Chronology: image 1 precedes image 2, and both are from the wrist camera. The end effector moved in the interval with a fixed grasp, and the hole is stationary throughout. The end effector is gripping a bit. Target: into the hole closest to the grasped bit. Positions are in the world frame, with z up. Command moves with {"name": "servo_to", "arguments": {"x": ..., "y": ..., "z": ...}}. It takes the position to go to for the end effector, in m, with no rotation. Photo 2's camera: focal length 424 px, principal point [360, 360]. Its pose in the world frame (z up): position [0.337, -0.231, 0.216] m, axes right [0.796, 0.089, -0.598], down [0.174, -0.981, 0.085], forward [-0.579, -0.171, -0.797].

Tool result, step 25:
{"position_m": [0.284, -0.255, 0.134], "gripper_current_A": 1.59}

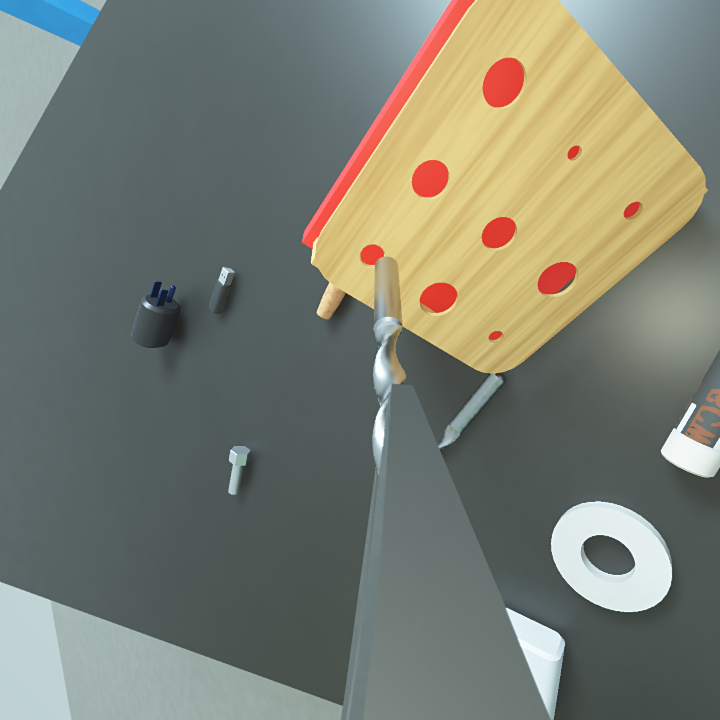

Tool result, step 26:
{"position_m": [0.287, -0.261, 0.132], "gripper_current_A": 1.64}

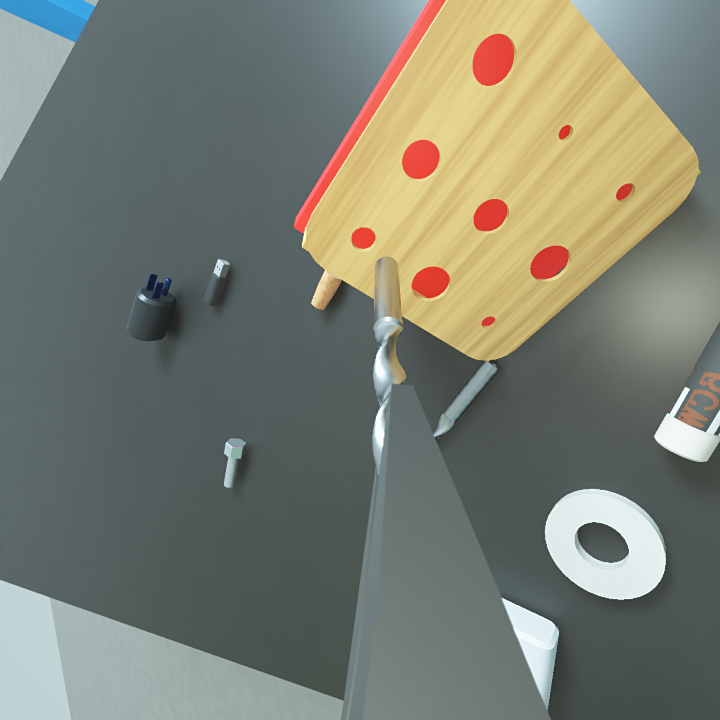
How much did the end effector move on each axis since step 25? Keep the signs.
[0.003, -0.006, -0.002]

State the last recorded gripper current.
1.64 A

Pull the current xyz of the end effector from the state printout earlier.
[0.287, -0.261, 0.132]
